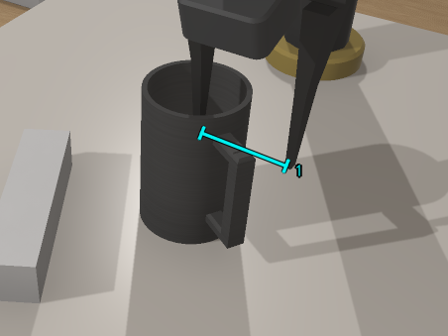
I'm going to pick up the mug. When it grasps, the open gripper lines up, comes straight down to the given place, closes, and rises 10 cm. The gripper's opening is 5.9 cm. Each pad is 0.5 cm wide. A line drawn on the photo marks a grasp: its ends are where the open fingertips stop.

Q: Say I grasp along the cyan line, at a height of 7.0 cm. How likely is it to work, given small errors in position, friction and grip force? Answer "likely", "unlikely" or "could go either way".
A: likely
